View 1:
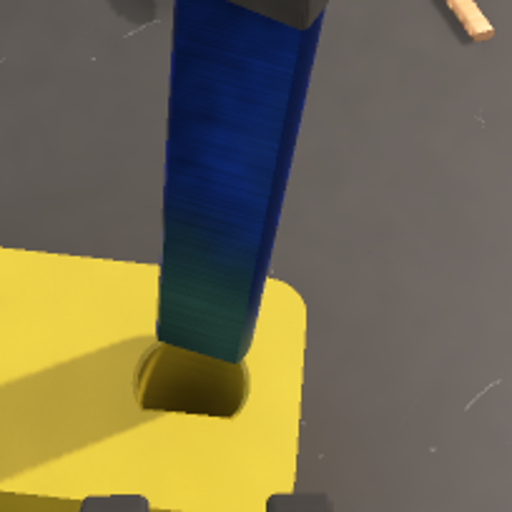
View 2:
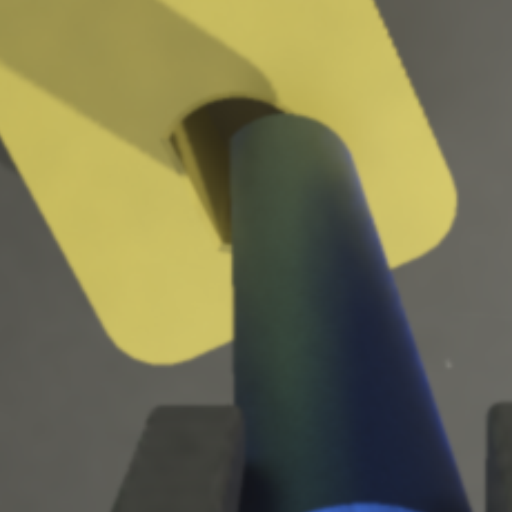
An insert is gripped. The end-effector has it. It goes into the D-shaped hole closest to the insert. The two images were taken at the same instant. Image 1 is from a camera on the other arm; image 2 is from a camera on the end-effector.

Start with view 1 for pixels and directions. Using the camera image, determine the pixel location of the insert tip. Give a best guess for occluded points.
(204, 330)
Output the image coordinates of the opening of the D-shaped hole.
(191, 381)
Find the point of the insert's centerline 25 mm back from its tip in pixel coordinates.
(216, 247)
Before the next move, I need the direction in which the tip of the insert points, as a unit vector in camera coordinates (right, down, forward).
[-0.11, 0.57, 0.82]
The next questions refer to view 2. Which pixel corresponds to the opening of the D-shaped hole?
(238, 173)
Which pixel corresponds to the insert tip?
(285, 183)
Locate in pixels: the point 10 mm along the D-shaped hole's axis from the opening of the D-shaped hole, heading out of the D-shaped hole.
(235, 194)
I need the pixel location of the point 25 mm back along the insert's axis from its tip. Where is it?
(295, 250)
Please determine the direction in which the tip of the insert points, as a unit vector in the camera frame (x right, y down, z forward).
[-0.15, -0.25, 0.96]
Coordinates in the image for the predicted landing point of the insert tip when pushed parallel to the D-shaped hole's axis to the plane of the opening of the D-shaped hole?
(286, 165)
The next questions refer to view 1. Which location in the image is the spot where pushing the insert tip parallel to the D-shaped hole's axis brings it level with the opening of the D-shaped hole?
(203, 353)
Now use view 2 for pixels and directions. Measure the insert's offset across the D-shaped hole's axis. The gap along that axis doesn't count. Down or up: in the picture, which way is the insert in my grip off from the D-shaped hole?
up
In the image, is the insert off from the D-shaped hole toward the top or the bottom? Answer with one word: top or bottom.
top
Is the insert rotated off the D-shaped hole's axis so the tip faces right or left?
Left
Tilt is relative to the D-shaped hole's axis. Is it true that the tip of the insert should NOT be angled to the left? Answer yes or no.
yes
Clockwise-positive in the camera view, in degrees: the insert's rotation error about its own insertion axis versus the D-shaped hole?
10°
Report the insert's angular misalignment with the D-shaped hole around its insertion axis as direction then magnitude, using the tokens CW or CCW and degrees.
CW 10
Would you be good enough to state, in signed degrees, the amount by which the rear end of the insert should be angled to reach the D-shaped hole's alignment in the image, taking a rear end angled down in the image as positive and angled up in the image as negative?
-2°
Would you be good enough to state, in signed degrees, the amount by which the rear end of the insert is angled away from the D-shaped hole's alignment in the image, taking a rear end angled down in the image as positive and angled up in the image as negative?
+2°
